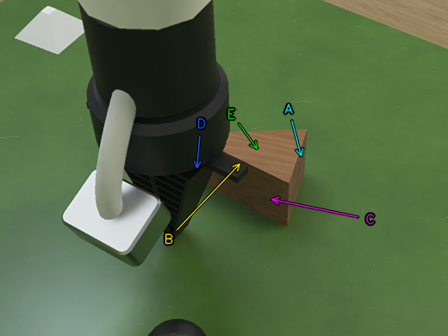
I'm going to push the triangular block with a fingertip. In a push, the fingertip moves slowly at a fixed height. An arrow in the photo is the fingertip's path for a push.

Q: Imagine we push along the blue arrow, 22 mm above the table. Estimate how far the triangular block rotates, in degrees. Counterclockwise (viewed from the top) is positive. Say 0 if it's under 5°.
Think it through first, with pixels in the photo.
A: The push goes from (199, 135) to (197, 167).
In the photo, it goes mostly down.
The center of mass is at (260, 170).
The push's line passes left of the center of mass.
Pushing down, left of the center of mass, turns it counterclockwise.
Answer: 27
